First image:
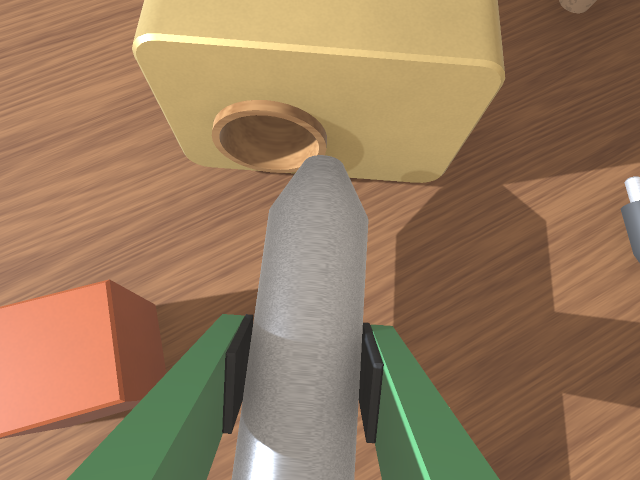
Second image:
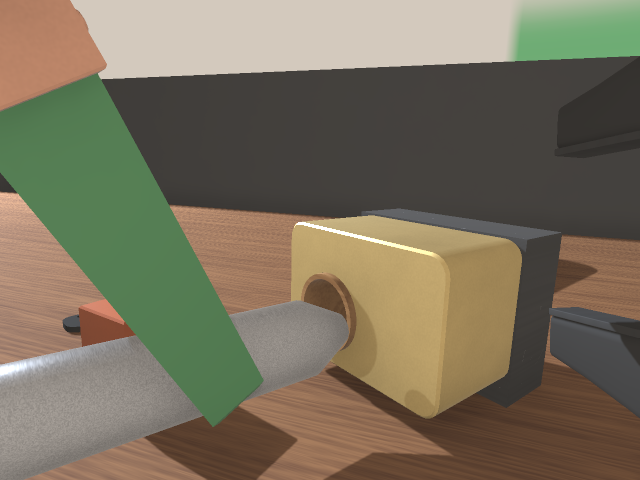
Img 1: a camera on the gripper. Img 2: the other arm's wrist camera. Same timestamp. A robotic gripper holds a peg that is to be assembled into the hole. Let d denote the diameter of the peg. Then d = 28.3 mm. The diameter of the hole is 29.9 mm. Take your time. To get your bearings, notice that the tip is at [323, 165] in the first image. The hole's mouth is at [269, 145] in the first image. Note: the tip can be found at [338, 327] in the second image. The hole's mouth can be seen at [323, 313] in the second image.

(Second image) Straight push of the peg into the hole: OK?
No. Shift the peg 7 mm toward the top of the picture and 15 mm away from the viewer. Then slide it straight in.
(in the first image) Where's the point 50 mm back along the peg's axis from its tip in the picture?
[307, 336]
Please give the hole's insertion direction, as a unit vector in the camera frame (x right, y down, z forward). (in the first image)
[0.06, -0.94, 0.33]
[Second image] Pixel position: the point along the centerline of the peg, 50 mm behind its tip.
[219, 362]
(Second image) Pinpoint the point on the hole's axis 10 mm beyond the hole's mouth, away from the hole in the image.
[305, 318]
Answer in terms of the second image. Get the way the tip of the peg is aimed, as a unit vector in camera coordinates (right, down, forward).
[0.80, -0.10, 0.59]
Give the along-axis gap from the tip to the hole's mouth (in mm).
6 mm
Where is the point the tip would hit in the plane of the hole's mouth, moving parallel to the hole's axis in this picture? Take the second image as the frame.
[349, 324]
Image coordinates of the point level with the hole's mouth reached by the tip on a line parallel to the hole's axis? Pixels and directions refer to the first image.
[324, 149]
